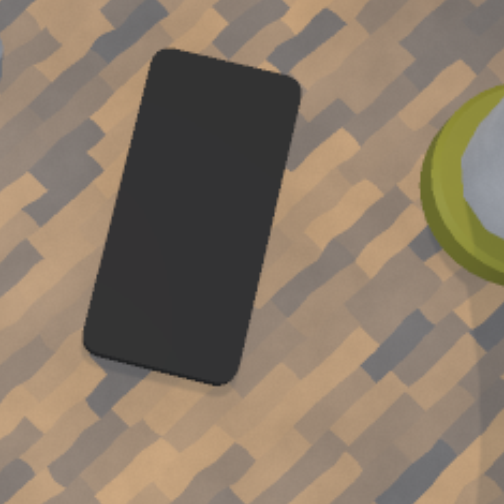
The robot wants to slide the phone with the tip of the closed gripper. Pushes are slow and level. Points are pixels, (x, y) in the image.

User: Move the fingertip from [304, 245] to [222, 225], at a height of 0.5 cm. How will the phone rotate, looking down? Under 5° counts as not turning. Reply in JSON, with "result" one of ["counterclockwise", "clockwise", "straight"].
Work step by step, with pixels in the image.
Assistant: In the image, it goes mostly left.
The center of mass is at [192, 214].
The push's line passes through the center of mass.
Pushing left, through the center of mass, slides it with almost no turn.
Answer: {"result": "straight"}
